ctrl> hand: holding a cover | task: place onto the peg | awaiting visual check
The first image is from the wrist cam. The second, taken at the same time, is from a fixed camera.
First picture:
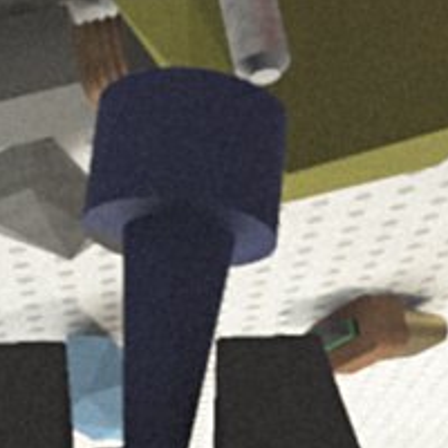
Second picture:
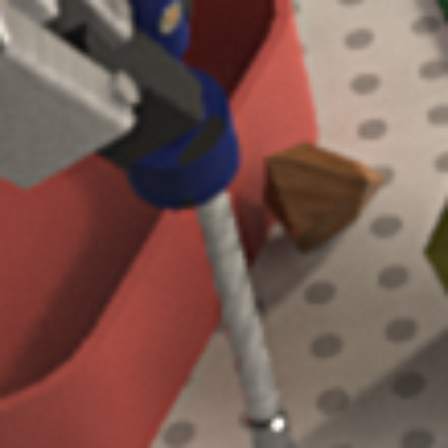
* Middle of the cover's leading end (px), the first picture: (192, 110)
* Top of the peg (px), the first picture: (265, 76)
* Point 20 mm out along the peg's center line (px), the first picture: (311, 283)
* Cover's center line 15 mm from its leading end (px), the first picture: (175, 271)
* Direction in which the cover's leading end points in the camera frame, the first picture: [0.11, -0.94, 0.32]
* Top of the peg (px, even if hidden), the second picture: (196, 141)
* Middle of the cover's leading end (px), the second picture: (183, 161)
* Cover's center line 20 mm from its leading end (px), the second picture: (162, 85)
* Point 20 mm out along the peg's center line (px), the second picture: (169, 38)
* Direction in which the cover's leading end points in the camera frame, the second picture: [0.04, 0.68, 0.73]
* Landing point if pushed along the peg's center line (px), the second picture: (187, 177)
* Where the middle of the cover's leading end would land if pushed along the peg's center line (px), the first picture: (186, 79)

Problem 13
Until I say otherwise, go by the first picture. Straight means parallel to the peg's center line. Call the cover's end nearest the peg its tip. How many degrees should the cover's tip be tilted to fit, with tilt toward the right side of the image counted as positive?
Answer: -16°

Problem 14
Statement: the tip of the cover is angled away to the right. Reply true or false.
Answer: true

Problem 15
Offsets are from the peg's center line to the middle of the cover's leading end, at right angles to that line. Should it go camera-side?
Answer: No.

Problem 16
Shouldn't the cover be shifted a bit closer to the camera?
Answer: No
